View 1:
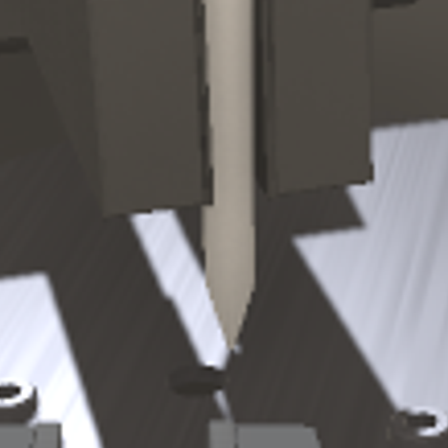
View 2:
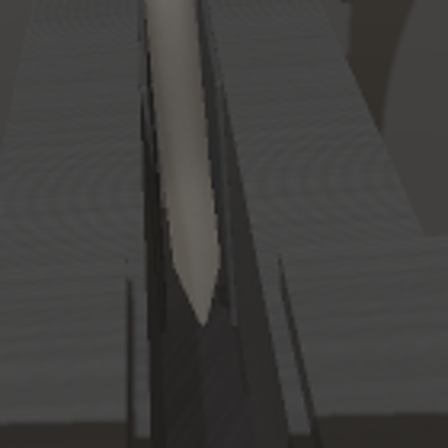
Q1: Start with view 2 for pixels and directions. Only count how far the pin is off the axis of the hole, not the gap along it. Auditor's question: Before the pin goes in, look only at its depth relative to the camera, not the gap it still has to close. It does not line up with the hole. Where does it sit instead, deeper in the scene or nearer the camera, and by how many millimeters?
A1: Nearer the camera, 5.7 mm
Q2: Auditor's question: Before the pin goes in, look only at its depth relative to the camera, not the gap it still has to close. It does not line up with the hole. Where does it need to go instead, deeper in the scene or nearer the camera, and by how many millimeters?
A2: Deeper in the scene, 5.7 mm
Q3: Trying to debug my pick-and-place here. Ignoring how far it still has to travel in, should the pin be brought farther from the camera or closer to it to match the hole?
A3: Farther
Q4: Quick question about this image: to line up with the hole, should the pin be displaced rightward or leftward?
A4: It should be displaced rightward.
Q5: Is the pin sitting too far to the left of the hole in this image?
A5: Yes
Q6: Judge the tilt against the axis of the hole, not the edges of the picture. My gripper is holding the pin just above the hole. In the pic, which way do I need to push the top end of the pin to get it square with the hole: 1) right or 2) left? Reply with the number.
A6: 1
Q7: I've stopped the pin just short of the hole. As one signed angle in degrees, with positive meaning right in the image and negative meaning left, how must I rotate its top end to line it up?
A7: 2°
